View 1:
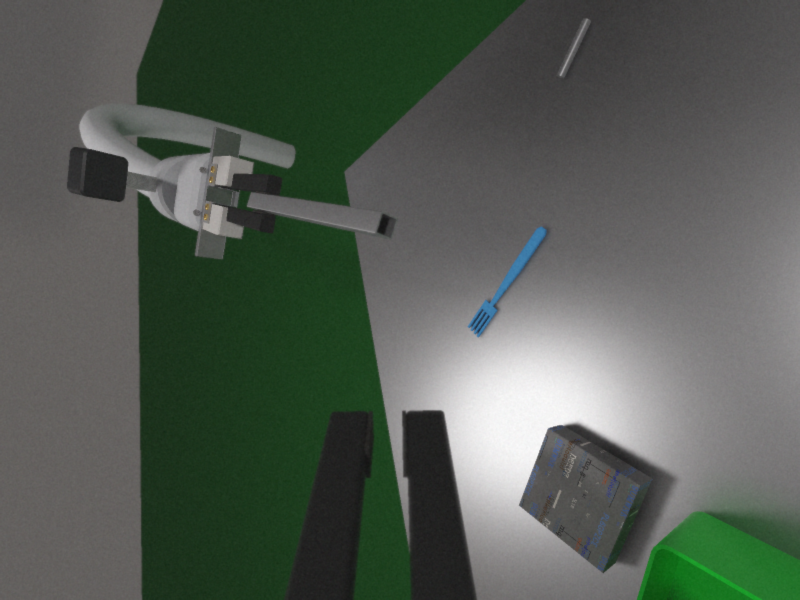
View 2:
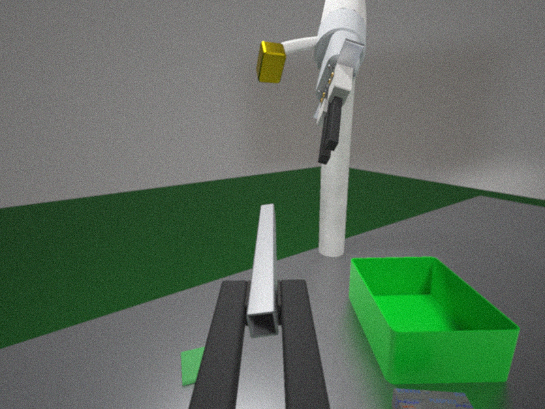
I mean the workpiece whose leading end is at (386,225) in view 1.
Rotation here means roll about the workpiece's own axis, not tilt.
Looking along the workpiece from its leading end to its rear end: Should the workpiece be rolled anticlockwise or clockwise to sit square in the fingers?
anticlockwise
